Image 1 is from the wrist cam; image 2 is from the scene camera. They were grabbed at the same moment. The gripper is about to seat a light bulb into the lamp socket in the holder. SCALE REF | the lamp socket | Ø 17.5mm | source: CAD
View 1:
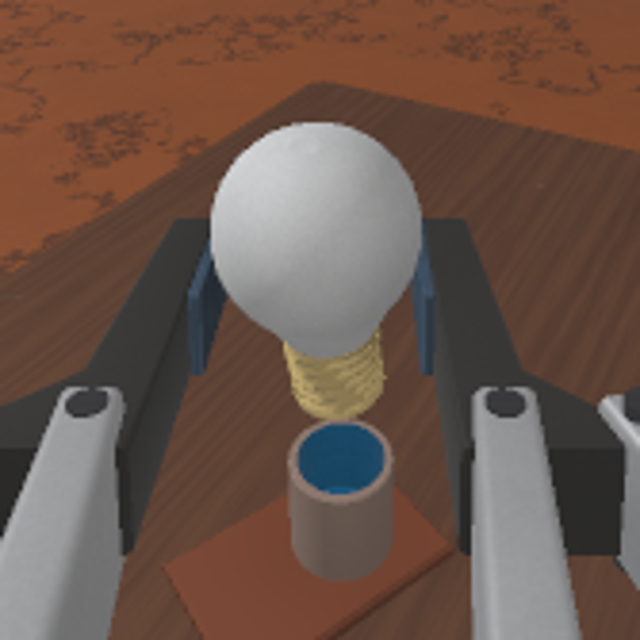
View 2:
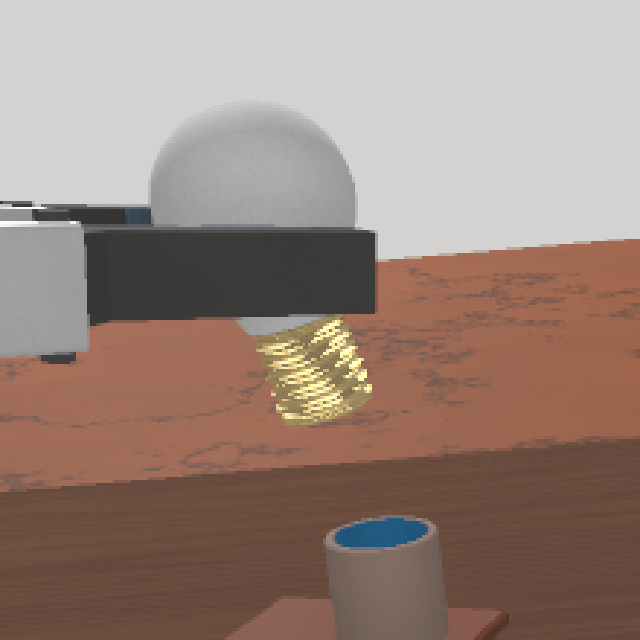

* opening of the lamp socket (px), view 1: [341, 457]
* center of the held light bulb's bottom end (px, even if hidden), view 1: [338, 381]
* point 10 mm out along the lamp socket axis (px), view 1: [340, 416]
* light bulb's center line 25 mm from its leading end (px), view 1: [324, 282]
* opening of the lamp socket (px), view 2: [381, 533]
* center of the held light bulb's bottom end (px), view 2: [328, 409]
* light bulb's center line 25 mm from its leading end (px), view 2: [279, 272]
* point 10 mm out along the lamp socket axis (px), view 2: [374, 481]
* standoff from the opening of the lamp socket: 24.7 mm
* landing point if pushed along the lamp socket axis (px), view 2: [345, 542]
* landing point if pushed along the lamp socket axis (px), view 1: [339, 486]
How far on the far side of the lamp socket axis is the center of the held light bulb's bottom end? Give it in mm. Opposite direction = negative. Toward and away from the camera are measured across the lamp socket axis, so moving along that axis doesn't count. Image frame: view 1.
-7.0
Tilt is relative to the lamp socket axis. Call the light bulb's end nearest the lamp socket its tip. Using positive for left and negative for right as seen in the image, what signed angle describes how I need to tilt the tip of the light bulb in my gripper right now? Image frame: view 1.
4.7°
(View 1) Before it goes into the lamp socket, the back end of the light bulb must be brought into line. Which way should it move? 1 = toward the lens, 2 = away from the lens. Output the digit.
2
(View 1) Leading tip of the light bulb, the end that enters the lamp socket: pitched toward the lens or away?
Away
